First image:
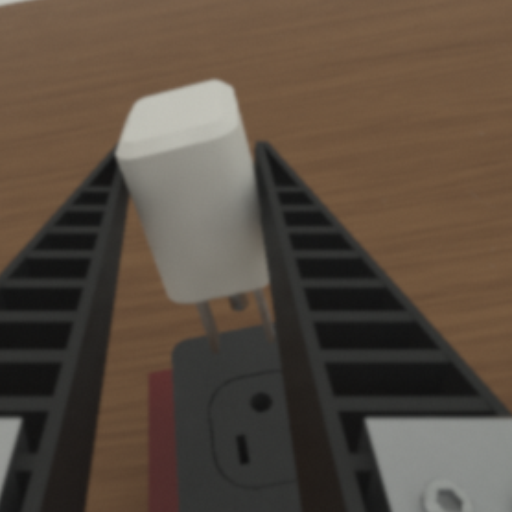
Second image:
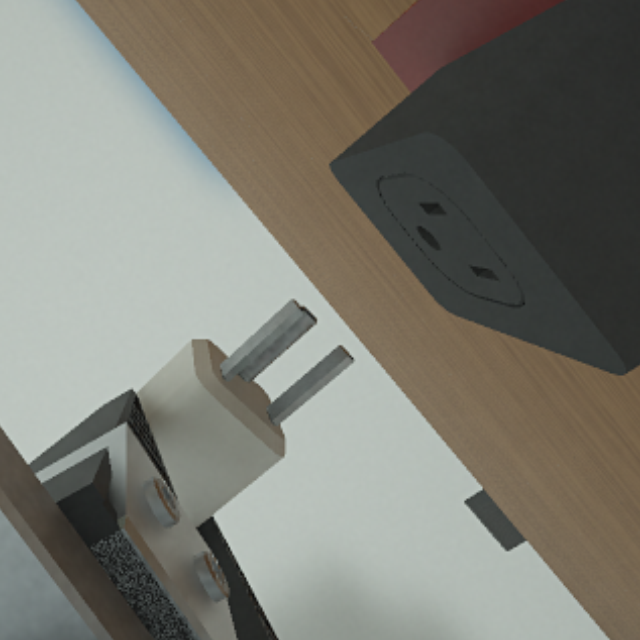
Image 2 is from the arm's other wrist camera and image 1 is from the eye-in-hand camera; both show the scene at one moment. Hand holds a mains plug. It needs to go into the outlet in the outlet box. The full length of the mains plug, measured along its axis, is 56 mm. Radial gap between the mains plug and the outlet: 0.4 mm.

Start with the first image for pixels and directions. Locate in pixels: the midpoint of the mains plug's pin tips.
(241, 323)
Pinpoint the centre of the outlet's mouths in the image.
(265, 423)
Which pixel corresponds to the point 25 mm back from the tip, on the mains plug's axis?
(215, 237)
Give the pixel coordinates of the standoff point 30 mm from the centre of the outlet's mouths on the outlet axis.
(248, 333)
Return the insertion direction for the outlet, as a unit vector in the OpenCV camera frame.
[0.18, 0.87, 0.45]
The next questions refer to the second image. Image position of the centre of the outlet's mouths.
(443, 239)
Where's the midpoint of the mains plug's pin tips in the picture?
(317, 320)
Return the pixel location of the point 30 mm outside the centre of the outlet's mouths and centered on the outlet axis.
(288, 359)
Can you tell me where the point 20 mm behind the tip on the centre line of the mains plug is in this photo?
(237, 391)
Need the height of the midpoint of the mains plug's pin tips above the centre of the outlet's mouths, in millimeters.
21.7
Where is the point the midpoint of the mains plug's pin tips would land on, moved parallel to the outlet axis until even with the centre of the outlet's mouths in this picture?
(419, 240)
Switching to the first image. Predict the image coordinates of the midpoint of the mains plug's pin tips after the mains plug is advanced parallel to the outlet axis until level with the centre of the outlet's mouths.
(253, 384)
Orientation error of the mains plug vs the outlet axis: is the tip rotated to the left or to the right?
right
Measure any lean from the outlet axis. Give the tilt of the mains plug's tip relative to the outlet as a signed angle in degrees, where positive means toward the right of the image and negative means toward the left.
+5°
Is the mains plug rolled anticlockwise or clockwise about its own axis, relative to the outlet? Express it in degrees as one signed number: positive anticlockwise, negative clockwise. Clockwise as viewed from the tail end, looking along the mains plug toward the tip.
-5
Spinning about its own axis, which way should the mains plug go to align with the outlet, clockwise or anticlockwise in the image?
It should go anticlockwise.
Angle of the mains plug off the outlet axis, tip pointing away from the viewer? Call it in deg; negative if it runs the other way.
-4
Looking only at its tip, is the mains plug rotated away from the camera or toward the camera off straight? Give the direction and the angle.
Toward the camera, 4°
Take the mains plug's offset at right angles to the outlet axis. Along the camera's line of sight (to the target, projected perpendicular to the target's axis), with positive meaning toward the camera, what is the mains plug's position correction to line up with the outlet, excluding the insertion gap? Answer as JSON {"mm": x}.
{"mm": 11.2}
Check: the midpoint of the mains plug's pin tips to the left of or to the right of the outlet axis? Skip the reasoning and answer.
left
